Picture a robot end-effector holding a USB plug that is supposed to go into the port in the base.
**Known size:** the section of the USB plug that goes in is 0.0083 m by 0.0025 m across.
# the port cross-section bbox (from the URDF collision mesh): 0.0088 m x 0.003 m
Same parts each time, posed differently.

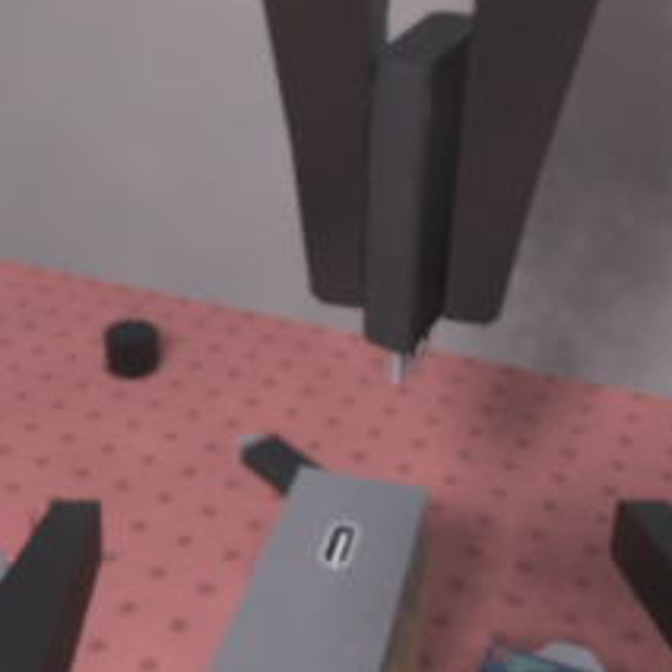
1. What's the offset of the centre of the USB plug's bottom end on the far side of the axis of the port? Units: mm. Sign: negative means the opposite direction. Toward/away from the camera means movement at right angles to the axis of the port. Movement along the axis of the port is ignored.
-4
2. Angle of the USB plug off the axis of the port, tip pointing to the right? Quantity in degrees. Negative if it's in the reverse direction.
1
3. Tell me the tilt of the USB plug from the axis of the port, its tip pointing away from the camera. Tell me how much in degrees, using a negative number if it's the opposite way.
10
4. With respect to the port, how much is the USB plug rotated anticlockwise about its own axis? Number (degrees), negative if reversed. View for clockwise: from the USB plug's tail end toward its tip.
-17
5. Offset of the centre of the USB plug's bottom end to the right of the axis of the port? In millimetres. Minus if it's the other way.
7
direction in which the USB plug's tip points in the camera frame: [0.05, 0.72, 0.69]
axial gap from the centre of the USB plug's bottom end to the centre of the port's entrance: 32 mm

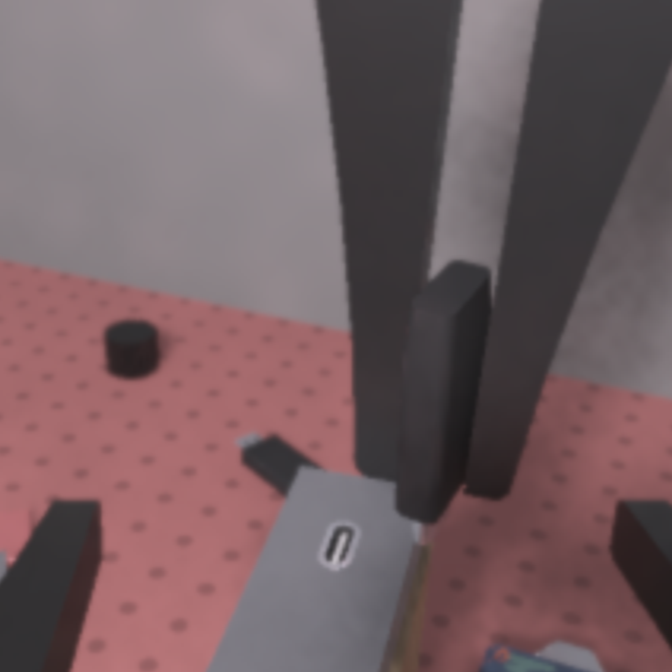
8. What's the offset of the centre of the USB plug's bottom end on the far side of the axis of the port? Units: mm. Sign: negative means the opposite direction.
3
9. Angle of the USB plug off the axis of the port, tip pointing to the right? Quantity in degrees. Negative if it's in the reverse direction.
2
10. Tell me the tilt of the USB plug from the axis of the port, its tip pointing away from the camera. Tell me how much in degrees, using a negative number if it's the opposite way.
6
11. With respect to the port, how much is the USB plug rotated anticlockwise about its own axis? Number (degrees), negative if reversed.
-16
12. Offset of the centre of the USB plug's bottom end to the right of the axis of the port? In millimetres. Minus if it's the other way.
13
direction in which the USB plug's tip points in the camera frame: [0.05, 0.77, 0.63]
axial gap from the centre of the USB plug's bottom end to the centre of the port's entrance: 2 mm

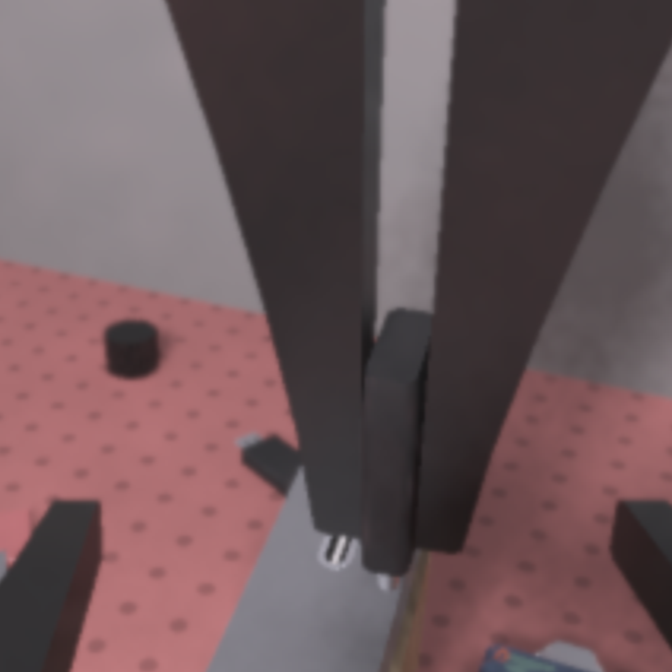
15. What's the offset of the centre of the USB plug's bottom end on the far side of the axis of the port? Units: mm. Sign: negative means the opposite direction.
-5
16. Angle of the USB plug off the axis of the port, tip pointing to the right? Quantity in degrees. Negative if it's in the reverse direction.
2
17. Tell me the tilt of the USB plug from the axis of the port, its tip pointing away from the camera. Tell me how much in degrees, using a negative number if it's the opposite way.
11
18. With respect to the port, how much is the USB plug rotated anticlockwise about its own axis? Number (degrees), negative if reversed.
-1
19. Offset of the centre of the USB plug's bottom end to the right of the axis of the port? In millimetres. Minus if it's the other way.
8
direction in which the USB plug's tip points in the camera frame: [0.08, 0.71, 0.70]
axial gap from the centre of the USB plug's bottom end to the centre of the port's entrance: 1 mm
